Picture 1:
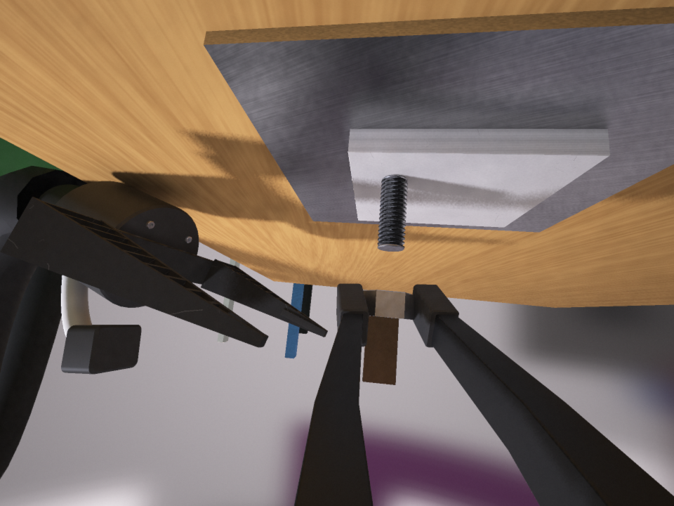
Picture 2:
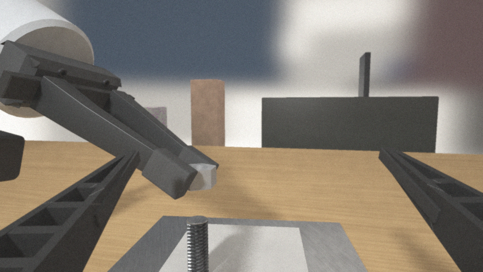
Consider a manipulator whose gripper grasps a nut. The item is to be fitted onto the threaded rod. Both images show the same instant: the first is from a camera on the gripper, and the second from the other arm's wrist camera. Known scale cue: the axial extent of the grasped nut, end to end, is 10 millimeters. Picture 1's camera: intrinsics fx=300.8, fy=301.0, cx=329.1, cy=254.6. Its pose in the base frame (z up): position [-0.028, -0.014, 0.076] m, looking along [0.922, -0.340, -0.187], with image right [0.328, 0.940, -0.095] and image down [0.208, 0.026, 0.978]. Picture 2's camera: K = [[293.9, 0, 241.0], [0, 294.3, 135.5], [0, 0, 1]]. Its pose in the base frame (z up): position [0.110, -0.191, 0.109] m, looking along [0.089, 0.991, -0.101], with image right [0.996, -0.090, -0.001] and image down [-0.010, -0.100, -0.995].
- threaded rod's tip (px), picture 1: (390, 248)
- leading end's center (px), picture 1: (388, 292)
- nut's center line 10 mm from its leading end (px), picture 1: (386, 316)
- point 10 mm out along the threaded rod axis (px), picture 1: (389, 271)
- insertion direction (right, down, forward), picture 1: [0.09, -0.98, 0.19]
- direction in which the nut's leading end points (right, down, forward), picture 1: [0.09, -0.98, 0.19]
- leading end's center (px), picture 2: (196, 185)
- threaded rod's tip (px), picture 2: (197, 219)
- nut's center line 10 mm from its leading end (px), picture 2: (196, 167)
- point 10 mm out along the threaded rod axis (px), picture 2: (197, 201)
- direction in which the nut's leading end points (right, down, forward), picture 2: [0.00, 0.99, 0.10]
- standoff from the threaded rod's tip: 1.88 cm
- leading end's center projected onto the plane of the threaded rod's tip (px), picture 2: (197, 219)
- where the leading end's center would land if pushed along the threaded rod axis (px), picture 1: (390, 248)

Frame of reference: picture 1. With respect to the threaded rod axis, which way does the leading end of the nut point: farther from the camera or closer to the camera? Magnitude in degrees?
0 deg
